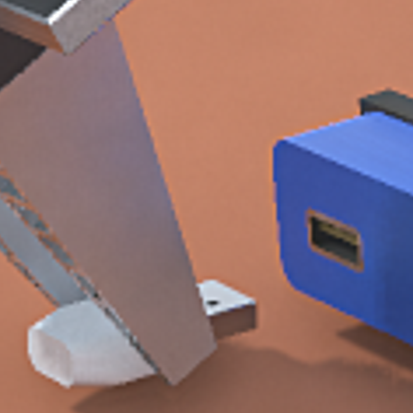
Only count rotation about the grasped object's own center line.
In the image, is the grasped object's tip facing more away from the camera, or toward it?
away
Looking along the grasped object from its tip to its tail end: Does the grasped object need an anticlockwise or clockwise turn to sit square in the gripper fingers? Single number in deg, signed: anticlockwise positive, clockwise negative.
0
